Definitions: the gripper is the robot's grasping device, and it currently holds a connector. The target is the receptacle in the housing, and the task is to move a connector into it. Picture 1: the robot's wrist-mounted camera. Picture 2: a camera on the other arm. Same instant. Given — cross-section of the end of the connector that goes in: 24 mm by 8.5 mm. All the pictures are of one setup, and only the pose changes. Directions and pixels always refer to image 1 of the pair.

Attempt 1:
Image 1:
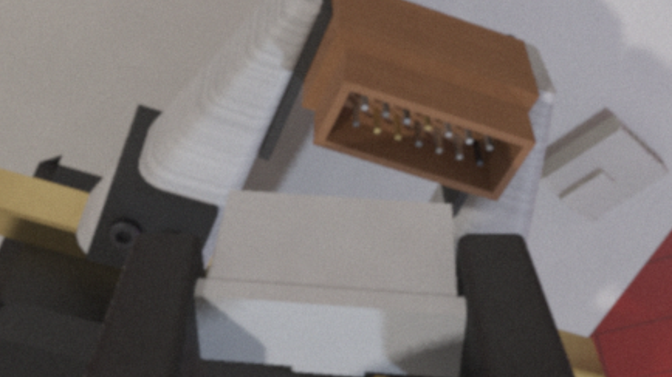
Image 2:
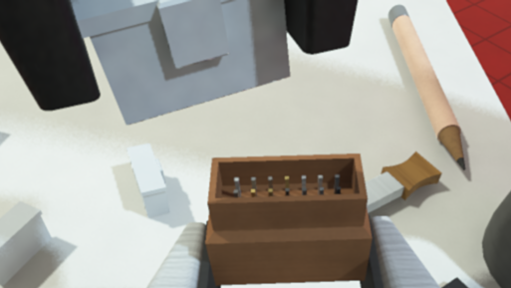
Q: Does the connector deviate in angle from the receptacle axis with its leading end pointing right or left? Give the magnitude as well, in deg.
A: 3 degrees right
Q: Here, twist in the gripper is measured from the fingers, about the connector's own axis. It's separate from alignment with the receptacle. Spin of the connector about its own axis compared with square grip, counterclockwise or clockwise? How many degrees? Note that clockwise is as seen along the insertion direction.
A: 1 degree clockwise
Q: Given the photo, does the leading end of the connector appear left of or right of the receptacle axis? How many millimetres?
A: 10.6 mm left
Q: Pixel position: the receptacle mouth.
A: (424, 143)
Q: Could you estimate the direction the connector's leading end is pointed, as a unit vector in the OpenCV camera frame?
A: [0.08, -0.48, 0.87]

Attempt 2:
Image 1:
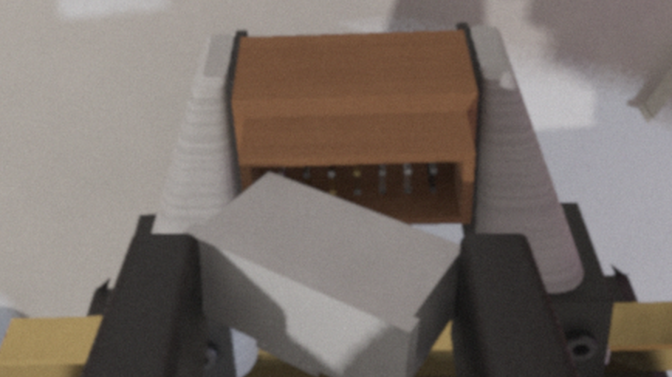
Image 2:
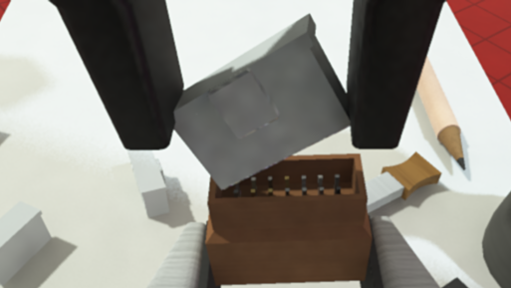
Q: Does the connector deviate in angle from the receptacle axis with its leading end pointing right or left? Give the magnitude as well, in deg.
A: 30 degrees right
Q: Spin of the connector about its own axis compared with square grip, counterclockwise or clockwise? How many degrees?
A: 4 degrees clockwise
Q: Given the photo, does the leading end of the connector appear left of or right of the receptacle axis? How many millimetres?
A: 0.0 mm
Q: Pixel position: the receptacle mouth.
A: (357, 192)
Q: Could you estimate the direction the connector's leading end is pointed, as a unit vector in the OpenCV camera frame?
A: [0.50, -0.26, 0.82]

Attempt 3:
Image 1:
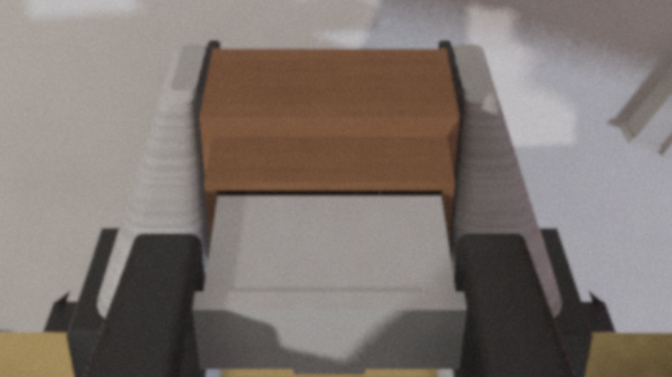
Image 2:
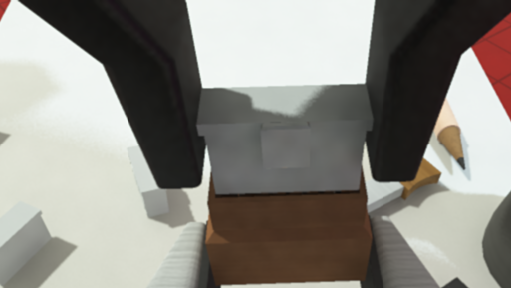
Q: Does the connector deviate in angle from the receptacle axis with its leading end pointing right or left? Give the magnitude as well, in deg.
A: 0 degrees
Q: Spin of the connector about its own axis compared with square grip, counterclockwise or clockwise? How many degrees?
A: 0 degrees
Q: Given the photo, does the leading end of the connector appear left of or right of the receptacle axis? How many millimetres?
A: 0.0 mm
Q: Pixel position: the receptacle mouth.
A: (329, 219)
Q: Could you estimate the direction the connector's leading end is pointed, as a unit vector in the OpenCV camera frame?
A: [0.00, -0.52, 0.85]

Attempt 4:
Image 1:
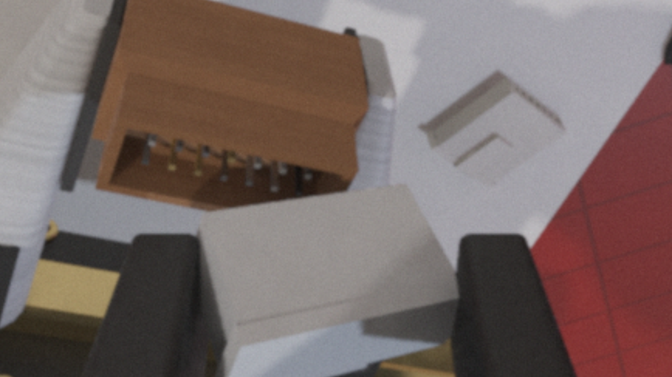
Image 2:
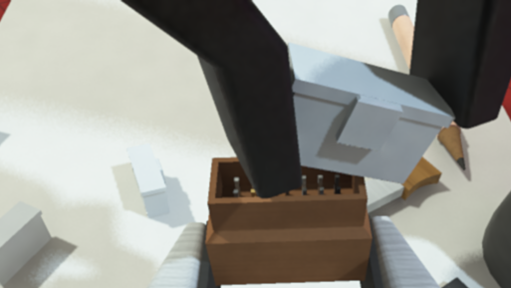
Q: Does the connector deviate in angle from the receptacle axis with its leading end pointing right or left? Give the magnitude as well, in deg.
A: 19 degrees left
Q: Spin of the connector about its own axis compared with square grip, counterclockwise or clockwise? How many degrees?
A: 17 degrees clockwise
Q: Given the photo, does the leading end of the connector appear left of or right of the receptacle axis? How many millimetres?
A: 7.9 mm right
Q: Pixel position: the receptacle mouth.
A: (227, 179)
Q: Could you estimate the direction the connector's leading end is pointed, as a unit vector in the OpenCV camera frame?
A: [-0.37, -0.61, 0.70]
